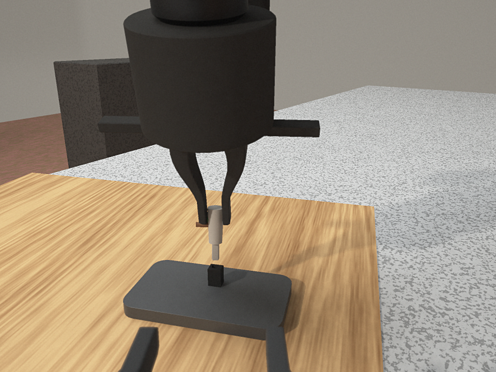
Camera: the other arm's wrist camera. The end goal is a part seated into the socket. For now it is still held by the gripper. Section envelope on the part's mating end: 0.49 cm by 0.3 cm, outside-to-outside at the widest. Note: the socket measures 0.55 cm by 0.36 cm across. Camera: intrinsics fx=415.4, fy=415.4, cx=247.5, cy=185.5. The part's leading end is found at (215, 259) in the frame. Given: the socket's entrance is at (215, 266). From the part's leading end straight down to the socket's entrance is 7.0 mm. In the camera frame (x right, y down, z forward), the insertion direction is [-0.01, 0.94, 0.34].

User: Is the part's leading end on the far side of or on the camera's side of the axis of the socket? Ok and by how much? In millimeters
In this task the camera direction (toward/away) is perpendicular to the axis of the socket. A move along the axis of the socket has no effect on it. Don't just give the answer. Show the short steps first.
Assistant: Tip at (215, 259), socket at (215, 266)
Gap along the axis ≈ 7.0 mm
Pushed straight in, it lands at (215, 268)
Its miss has a component of 2.0 px towards the camera
Scale that way ≈ 0.8 px/mm
Offset = 2.0 / 0.8 = 2.5 mm
Answer: Camera's side, 2.5 mm
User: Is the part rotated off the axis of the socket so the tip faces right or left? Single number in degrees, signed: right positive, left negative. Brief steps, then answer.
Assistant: Tip at (215, 259)
30 mm back along its center line: (215, 215)
If it were straight, that would be at (214, 216)
The difference has a component of 1.1 px right
At about 1.61 px/mm, that's 1.1 / 1.61 = 0.7 mm
Its top leans asin(0.7 / 30) = 1° that way, so its tip points left
Answer: -1
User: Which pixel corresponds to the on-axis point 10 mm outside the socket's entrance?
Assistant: (215, 253)
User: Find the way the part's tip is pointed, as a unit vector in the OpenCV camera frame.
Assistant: [-0.02, 0.96, 0.27]
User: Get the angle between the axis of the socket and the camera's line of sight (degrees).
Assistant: 59 degrees
